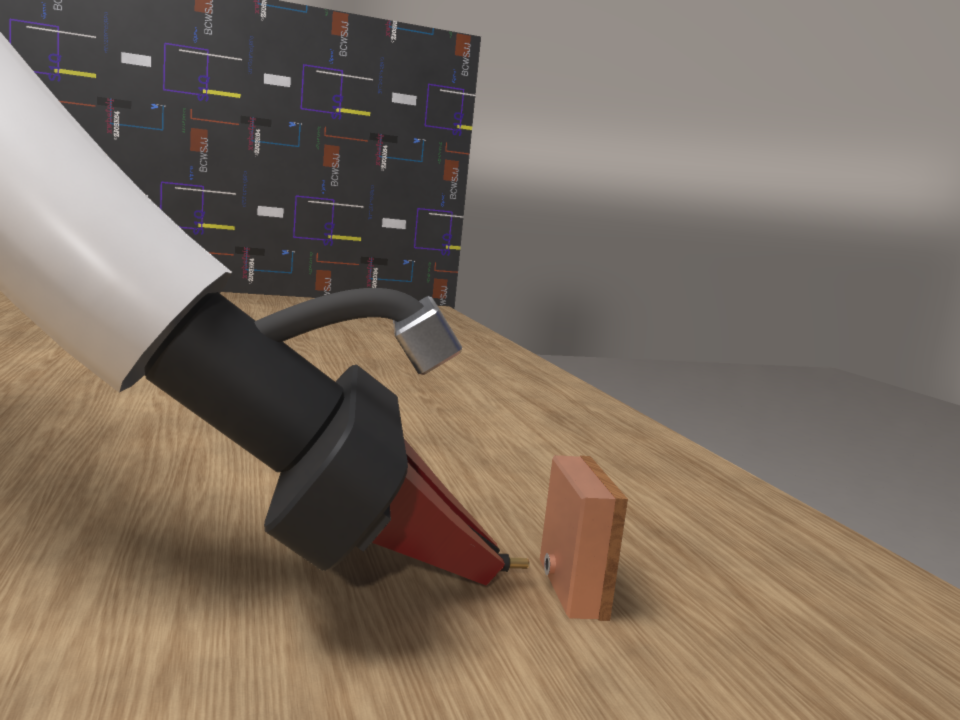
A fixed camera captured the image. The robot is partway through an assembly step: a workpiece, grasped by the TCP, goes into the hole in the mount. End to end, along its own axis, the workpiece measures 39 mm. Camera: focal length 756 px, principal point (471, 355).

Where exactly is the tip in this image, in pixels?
(528, 563)
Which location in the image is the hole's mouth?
(547, 564)
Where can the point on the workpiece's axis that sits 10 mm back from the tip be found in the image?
(509, 562)
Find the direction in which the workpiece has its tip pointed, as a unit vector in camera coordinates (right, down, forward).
[0.99, 0.07, 0.15]
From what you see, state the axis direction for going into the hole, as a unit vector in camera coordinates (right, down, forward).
[0.99, 0.07, 0.15]
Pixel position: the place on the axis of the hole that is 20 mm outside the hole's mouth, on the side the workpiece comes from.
(509, 562)
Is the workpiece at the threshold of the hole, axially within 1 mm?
No
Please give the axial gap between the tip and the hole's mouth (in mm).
9.9 mm
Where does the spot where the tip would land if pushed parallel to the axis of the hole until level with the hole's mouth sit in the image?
(547, 564)
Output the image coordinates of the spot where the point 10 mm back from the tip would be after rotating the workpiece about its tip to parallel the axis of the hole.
(509, 562)
